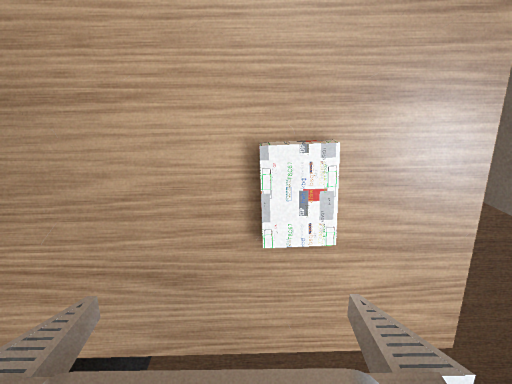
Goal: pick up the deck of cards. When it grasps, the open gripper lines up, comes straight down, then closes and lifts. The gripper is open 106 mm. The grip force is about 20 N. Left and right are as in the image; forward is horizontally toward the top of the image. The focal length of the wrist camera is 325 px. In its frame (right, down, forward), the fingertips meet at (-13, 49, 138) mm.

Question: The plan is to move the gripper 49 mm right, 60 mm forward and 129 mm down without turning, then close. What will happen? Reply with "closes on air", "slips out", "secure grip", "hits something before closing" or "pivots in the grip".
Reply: closes on air

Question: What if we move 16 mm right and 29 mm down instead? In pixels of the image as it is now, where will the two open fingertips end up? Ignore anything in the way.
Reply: (155, 270) and (363, 269)

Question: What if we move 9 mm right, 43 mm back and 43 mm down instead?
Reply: (157, 322) and (336, 321)

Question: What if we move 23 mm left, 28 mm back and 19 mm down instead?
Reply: (77, 330) and (288, 328)

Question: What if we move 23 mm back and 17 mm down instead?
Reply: (120, 325) and (334, 323)
